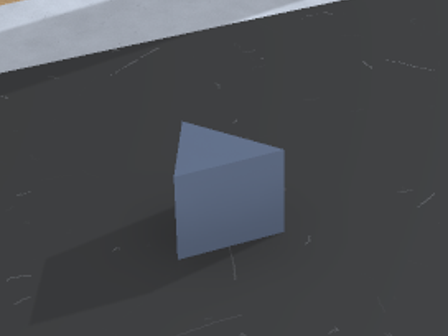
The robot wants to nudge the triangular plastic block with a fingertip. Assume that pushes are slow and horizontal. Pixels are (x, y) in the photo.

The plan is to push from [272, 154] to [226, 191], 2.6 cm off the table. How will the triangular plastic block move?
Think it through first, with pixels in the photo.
In the photo, it goes mostly left.
The center of mass is at [214, 190]. Projected to the push's height, it's at [214, 181].
The push's line passes below the center of mass.
Pushing left, below the center of mass, turns it clockwise.
Answer: It slides, and turns clockwise by about 55° (seen from above).
